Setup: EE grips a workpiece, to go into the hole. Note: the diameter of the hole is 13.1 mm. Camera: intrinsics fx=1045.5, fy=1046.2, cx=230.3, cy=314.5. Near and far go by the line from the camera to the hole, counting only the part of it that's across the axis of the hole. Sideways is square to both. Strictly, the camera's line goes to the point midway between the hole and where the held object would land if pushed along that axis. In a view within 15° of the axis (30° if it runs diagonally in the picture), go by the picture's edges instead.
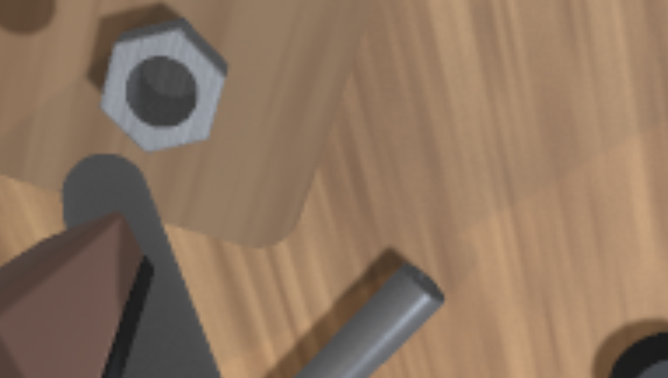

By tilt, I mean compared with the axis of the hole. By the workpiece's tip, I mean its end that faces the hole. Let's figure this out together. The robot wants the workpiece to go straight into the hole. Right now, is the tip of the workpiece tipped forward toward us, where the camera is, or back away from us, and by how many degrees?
Back away from us, 10 degrees.

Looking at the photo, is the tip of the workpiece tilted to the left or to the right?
To the left.

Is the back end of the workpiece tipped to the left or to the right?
right

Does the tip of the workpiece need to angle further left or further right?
Further right

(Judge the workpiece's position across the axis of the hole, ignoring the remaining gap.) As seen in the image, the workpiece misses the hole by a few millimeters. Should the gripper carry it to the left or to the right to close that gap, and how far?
To the right, 1.1 mm

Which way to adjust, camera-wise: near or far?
Near.

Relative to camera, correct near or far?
Near

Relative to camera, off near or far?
Far
